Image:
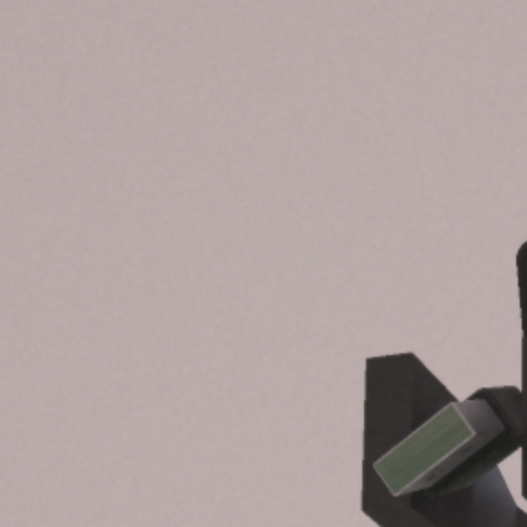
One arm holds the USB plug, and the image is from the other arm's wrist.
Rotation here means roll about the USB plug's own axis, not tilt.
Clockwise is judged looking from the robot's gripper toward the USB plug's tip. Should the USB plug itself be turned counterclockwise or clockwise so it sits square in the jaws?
Counterclockwise

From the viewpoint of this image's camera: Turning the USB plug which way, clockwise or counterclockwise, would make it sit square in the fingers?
Clockwise
